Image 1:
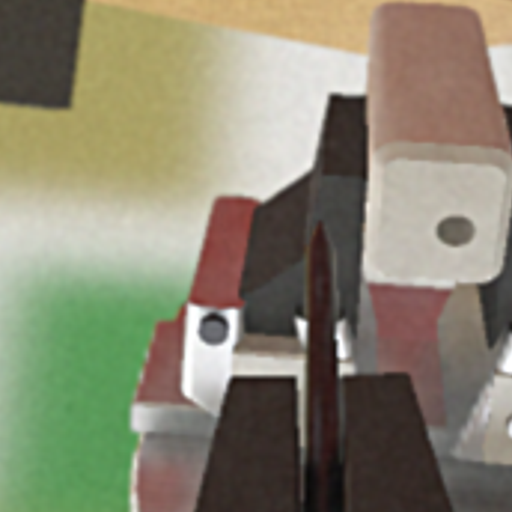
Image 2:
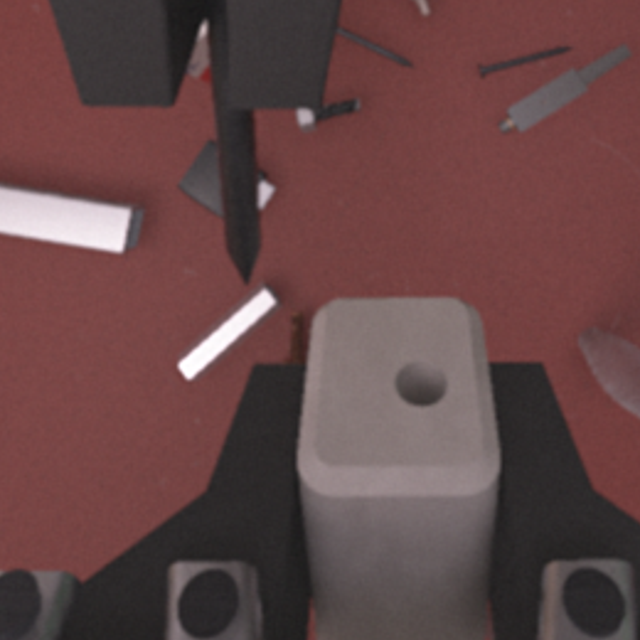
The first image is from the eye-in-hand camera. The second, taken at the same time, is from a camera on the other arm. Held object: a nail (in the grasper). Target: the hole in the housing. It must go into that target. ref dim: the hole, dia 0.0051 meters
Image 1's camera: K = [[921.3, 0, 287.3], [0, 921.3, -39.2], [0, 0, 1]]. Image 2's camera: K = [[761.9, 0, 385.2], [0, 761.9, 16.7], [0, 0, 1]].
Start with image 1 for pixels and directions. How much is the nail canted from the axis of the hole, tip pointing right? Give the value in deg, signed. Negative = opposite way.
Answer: -3
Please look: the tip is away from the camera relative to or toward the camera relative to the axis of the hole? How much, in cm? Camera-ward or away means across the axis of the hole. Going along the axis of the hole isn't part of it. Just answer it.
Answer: 0.77 cm toward
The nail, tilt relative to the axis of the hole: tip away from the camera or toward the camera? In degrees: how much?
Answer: 3° toward
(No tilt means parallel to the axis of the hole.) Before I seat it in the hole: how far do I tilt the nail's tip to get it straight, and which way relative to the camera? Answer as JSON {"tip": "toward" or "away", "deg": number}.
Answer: {"tip": "away", "deg": 3}
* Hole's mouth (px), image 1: (455, 231)
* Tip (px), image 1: (320, 221)
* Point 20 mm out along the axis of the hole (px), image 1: (471, 355)
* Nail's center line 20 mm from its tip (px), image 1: (321, 362)
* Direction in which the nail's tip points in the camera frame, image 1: [0.02, -0.46, 0.89]
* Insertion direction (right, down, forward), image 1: [0.08, -0.41, 0.91]
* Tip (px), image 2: (246, 282)
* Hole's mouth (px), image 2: (421, 383)
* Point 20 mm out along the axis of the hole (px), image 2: (422, 224)
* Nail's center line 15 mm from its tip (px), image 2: (238, 168)
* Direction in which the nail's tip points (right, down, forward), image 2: [-0.04, 0.87, 0.50]
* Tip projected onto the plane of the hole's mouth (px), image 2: (253, 333)
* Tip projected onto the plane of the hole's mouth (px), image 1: (322, 183)
